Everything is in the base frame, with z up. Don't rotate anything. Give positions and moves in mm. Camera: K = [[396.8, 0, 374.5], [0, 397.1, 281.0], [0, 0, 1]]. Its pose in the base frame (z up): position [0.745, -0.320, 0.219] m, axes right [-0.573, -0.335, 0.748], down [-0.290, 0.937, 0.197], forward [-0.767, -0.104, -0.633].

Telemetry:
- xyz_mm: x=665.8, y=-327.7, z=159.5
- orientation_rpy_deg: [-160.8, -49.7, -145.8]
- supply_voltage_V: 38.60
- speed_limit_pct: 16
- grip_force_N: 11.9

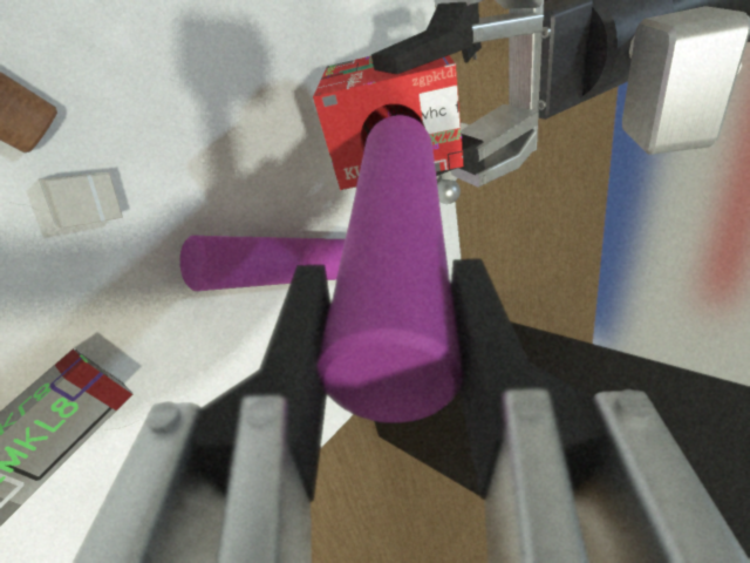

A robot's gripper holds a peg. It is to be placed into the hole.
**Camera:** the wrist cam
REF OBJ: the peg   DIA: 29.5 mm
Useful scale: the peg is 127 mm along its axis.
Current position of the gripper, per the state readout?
x=665.8, y=-327.7, z=159.5
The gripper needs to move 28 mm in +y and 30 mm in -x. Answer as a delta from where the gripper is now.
x=-30.0, y=28.0, z=0.0
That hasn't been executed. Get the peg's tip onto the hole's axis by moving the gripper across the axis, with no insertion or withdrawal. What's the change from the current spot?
x=3.1, y=-0.9, z=-1.2
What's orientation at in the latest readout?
[-160.8, -49.7, -145.8]
